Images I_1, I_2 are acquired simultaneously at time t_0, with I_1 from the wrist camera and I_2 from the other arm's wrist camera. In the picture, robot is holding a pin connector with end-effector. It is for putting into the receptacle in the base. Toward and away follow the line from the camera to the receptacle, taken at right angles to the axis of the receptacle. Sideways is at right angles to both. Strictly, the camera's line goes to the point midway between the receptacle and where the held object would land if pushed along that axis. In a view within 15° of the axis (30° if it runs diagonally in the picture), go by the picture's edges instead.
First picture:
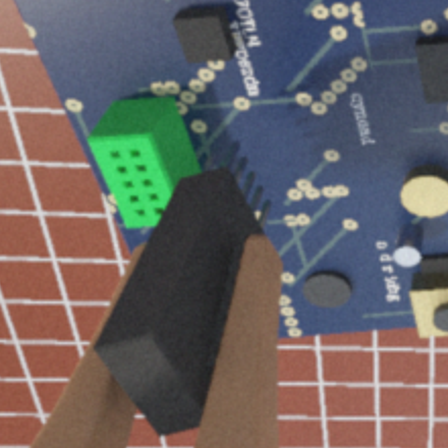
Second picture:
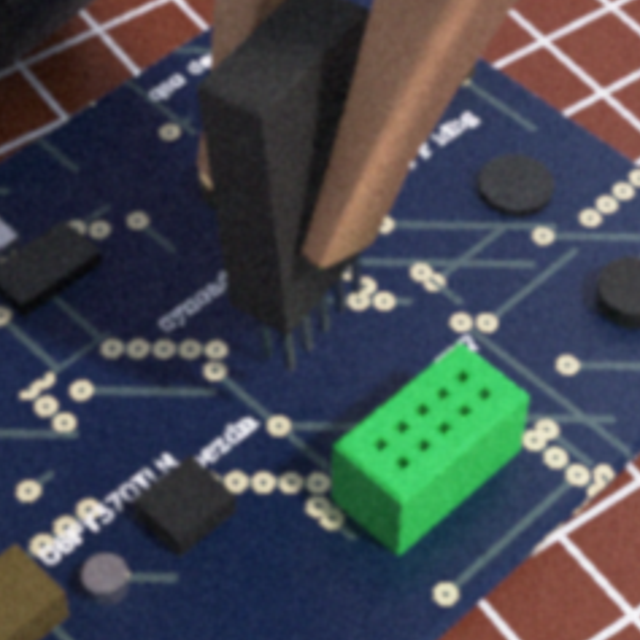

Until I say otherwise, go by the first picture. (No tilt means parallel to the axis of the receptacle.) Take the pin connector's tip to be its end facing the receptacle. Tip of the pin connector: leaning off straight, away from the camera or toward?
Away
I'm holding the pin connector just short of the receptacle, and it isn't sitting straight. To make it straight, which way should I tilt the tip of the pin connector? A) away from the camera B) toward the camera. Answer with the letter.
B
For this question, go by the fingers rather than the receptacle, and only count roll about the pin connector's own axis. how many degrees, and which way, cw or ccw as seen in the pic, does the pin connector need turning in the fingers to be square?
10.0° cw
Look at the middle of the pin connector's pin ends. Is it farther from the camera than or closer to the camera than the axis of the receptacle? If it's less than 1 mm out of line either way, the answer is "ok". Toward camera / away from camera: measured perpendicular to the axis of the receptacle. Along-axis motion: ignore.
closer
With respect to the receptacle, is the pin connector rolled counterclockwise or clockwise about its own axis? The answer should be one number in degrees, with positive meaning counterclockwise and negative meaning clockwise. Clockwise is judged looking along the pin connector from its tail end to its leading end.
9.9
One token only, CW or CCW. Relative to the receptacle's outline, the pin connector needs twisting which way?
CW
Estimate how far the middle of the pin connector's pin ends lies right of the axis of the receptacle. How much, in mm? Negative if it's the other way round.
11.4
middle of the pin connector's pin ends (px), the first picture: (243, 175)
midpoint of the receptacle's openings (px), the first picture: (137, 184)
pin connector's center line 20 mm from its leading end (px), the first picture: (199, 283)
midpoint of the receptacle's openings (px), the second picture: (432, 418)
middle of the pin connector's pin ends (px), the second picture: (312, 322)
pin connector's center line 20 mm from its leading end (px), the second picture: (296, 172)
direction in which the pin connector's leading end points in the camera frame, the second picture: [0.05, 0.67, 0.74]
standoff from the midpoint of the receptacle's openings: 0.5 mm
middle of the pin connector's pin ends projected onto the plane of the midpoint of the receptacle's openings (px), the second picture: (312, 326)
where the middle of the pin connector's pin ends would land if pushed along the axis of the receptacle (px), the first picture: (244, 173)
